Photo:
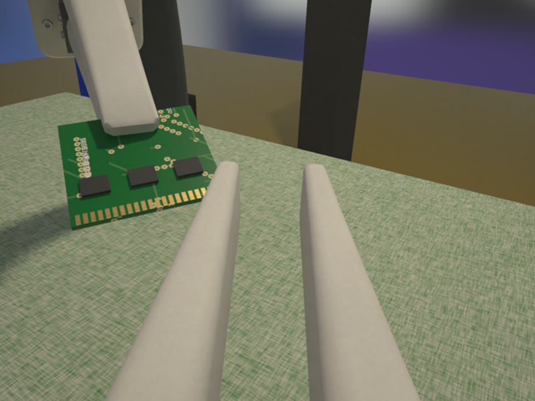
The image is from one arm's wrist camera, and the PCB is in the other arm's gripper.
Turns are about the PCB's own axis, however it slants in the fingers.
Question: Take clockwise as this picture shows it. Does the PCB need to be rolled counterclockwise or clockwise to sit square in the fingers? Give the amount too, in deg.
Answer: 4.8° clockwise

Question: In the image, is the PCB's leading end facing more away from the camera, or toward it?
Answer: Toward

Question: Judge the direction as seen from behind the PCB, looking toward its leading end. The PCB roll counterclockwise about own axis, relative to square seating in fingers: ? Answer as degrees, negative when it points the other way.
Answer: -4.8
